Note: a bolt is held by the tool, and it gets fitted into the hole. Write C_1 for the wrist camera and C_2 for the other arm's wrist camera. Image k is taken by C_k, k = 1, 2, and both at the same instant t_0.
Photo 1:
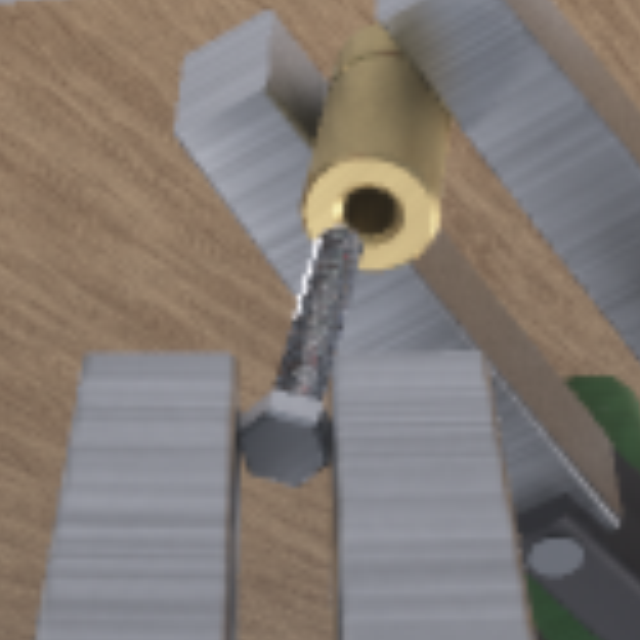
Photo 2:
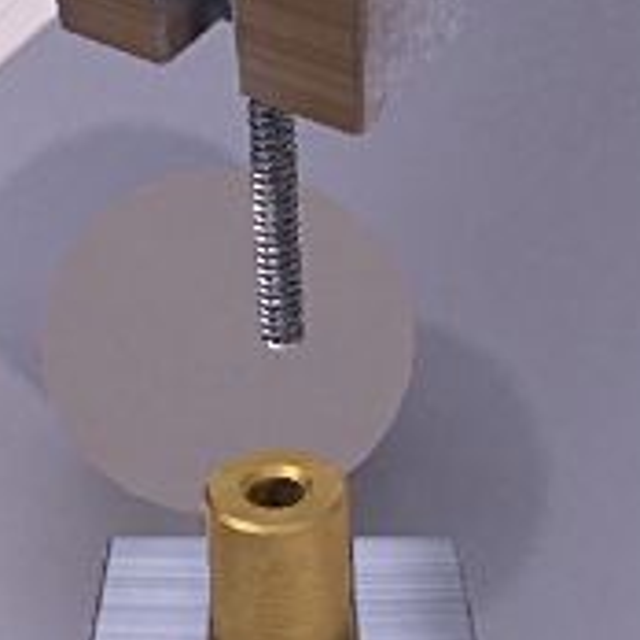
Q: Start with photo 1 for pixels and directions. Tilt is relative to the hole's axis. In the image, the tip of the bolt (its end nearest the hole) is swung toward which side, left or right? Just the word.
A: right
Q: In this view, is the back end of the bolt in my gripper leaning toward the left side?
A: Yes
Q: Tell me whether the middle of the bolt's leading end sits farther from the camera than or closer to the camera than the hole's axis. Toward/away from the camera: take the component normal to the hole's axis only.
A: Closer
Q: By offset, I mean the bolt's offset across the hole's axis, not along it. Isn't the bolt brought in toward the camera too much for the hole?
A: Yes
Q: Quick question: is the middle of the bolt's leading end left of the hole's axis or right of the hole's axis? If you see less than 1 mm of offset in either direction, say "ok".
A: Left
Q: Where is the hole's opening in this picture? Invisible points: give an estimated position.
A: (368, 215)
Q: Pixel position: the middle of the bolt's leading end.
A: (339, 245)
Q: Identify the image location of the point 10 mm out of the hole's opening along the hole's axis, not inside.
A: (355, 288)
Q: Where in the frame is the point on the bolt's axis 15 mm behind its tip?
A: (306, 366)
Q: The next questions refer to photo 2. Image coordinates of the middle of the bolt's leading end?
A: (282, 339)
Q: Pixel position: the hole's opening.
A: (275, 486)
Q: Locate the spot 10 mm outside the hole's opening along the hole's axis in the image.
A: (270, 356)
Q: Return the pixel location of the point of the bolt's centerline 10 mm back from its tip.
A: (275, 197)
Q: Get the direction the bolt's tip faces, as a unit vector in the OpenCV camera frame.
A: [0.04, 0.96, 0.26]
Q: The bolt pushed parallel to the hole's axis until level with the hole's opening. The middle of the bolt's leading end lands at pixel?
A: (286, 459)
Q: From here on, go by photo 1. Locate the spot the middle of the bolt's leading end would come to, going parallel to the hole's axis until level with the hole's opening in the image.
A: (353, 177)
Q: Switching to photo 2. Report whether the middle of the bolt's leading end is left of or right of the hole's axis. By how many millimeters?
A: 0.8 mm right
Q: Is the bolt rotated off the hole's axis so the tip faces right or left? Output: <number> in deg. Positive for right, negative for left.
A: 1
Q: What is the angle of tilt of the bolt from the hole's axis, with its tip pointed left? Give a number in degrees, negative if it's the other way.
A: -1
